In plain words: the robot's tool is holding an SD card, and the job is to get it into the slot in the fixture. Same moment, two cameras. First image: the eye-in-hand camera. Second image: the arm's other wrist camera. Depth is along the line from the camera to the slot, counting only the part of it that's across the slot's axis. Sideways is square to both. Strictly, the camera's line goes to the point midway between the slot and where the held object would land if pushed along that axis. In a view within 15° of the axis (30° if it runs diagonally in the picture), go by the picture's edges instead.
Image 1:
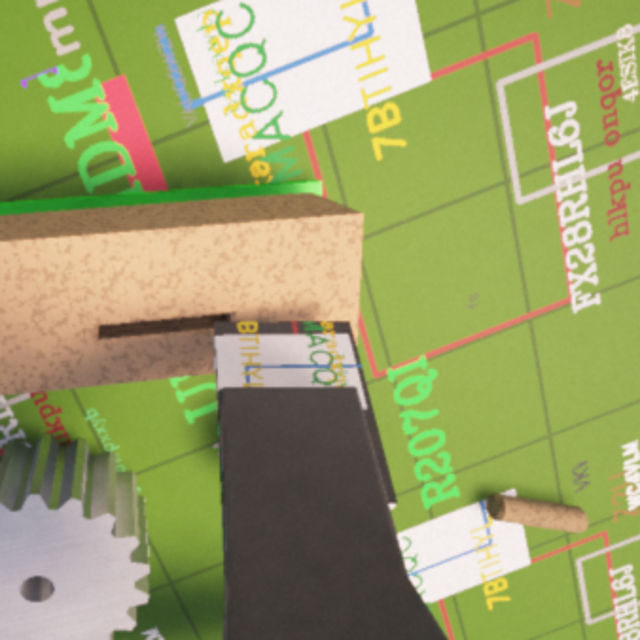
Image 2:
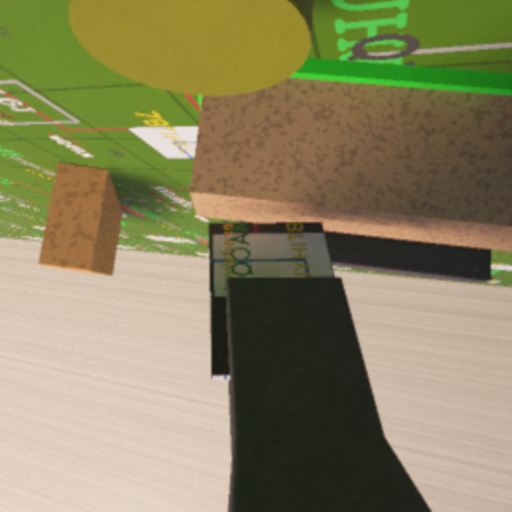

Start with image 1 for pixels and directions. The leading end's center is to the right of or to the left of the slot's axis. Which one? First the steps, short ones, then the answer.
Leading end at (280, 324), slot at (165, 327)
Gap along the axis ≈ 3.2 mm
Pushed straight in, it lands at (275, 317)
Its miss has a component of 103.9 px to the right
Scale that way ≈ 5.47 px/mm
Offset = 103.9 / 5.47 = 19.0 mm
So: Right
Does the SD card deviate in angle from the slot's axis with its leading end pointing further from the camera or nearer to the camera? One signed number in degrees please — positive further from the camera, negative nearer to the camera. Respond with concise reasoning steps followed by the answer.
If it were straight, the SD card would be seen about 28° from end-on
It's seen about 53° from end-on
Its tail end leans 53 - 28 = 25° further from the camera, so its leading end points nearer to the camera
So: -25
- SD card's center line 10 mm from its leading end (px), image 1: (288, 371)
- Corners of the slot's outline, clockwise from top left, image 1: (95, 326), (231, 314), (232, 328), (97, 341)
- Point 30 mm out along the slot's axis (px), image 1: (184, 416)
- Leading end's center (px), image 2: (264, 224)
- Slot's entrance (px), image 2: (363, 221)
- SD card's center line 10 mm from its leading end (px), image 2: (269, 264)
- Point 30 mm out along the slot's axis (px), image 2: (357, 371)
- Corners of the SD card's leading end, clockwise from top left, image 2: (208, 222), (322, 221), (320, 227), (208, 228)
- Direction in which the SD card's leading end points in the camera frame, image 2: [0.01, -0.73, 0.68]
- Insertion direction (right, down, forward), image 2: [0.12, -0.97, 0.22]
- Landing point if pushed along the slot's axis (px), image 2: (265, 210)
